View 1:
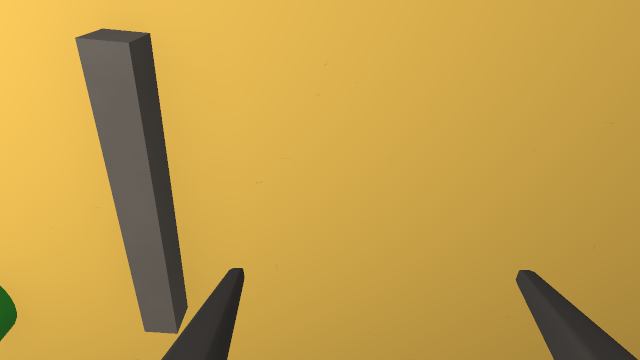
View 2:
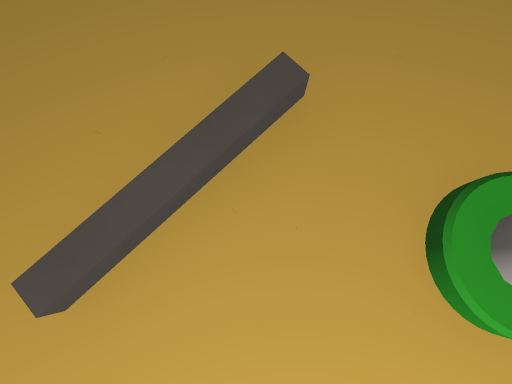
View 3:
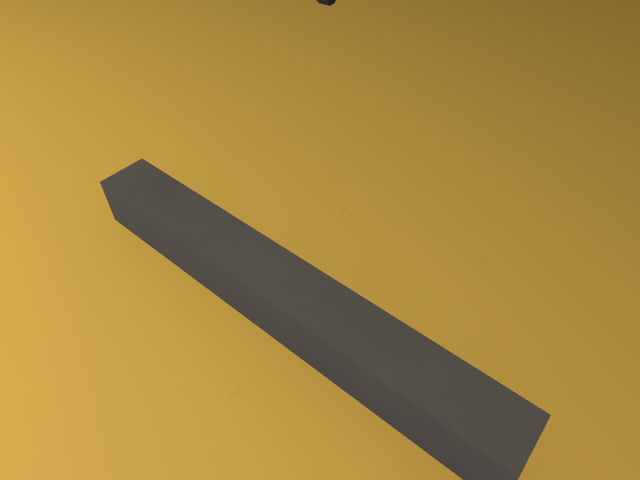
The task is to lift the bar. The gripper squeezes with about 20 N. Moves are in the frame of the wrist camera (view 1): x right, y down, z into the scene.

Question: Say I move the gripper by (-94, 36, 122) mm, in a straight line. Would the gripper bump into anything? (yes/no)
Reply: yes

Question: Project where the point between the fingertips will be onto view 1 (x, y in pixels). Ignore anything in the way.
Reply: (214, 281)
